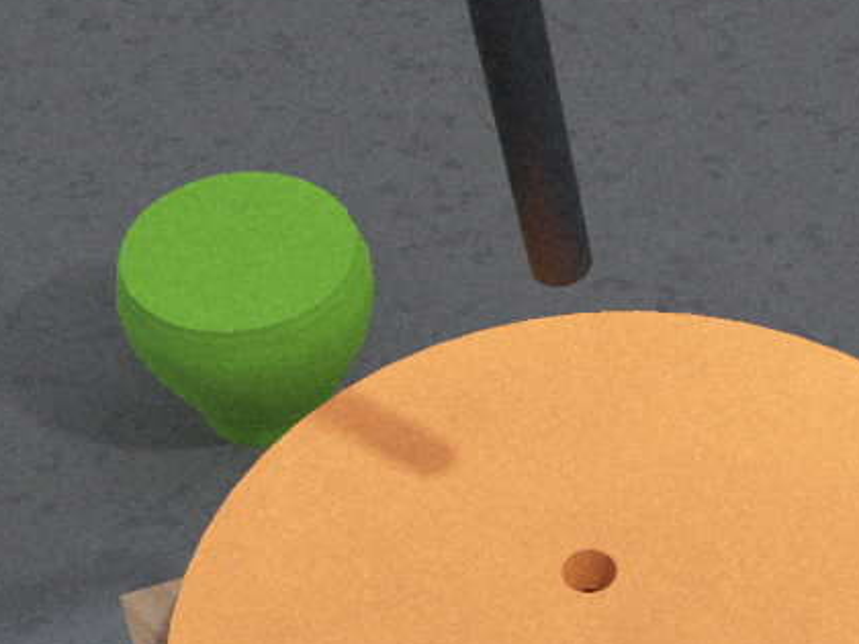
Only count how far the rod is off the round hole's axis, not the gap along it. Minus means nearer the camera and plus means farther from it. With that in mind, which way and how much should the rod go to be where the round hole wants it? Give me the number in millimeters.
+2 mm
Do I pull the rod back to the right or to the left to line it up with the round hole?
right
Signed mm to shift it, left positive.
-2 mm
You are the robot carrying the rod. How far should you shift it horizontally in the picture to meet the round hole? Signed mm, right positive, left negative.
+2 mm
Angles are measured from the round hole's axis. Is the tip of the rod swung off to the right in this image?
Yes.
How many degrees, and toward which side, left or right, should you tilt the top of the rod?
7 degrees, right
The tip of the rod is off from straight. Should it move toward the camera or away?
toward
